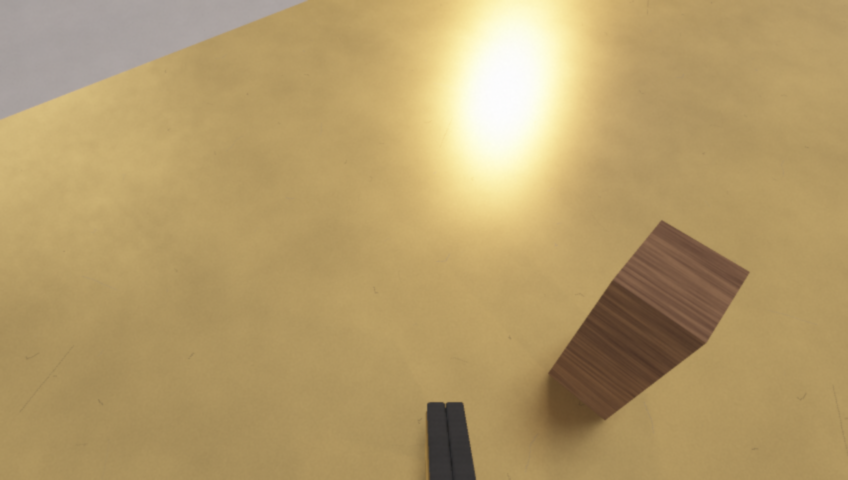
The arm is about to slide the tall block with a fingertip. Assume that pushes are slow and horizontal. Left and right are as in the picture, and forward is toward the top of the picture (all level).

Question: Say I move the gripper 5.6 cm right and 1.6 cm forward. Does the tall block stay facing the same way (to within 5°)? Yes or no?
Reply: No
